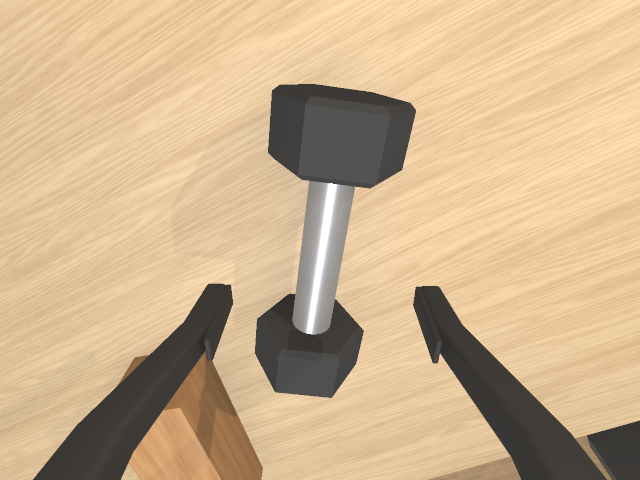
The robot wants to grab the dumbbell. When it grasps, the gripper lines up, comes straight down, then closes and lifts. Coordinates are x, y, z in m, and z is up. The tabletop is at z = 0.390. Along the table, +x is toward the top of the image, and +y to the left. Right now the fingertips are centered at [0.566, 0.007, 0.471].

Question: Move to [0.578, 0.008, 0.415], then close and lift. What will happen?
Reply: It swings in the fingers, since they grip too far from its center of mass.
